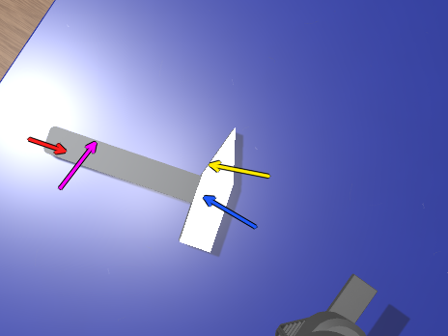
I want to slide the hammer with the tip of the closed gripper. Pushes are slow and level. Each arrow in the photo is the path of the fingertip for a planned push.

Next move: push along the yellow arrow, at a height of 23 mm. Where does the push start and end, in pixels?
From (268, 176) to (210, 164)

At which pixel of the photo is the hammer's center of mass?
(203, 196)

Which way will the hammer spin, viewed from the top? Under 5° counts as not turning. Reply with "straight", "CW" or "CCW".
CCW
